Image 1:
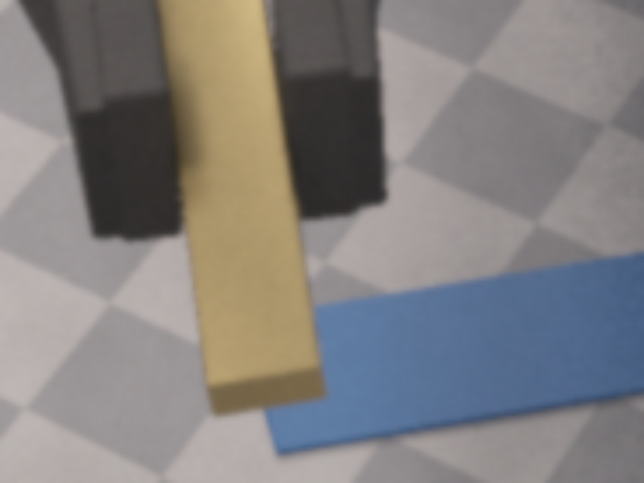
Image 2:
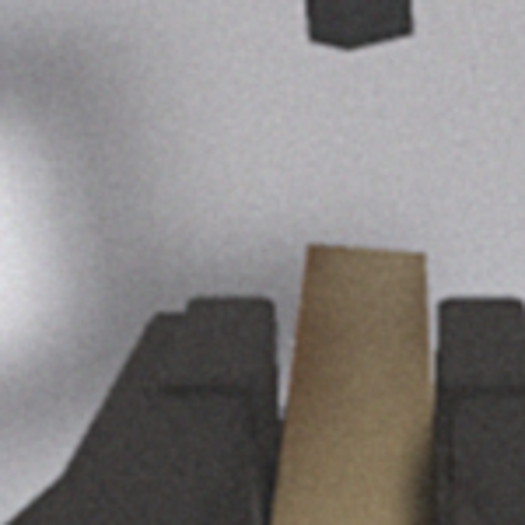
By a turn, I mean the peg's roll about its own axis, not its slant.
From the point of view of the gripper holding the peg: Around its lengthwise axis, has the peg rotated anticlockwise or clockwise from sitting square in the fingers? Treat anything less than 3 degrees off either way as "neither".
Clockwise

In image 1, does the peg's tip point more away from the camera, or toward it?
Toward

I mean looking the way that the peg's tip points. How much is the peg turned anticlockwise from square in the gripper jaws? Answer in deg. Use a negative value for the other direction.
-5

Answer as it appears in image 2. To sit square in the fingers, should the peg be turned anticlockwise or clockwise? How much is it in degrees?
Anticlockwise, 5 degrees
